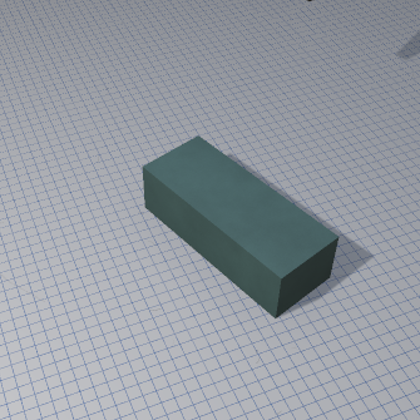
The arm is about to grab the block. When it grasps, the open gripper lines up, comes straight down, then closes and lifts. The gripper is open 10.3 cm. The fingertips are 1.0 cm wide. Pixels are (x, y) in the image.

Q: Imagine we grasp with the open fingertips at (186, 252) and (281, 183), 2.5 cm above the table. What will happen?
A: It's held firmly, and lifts cleanly.
